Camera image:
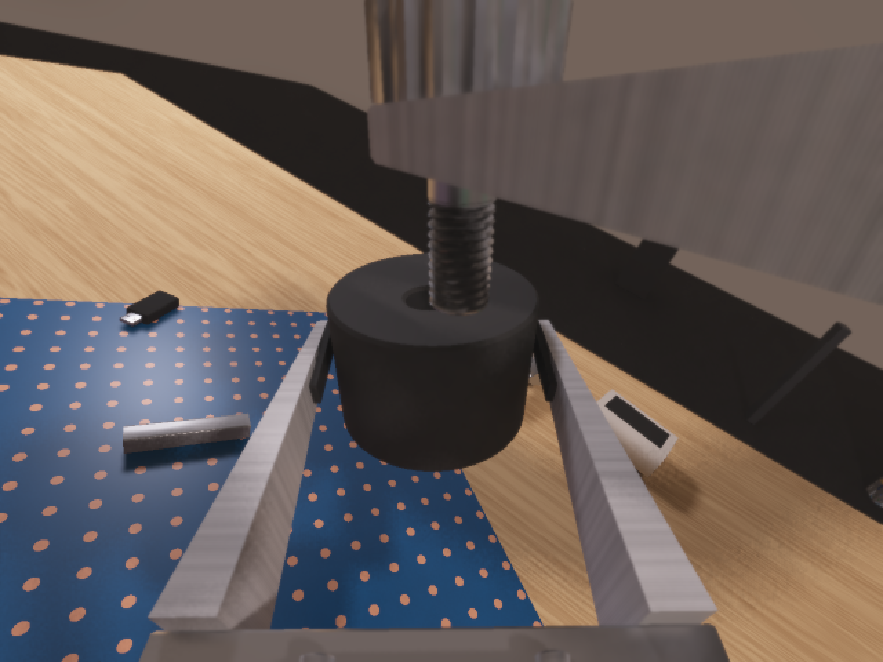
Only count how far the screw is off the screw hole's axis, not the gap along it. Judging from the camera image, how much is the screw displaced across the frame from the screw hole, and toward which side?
7 mm toward the right
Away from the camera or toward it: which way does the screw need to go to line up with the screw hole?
away
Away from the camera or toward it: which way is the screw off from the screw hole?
toward
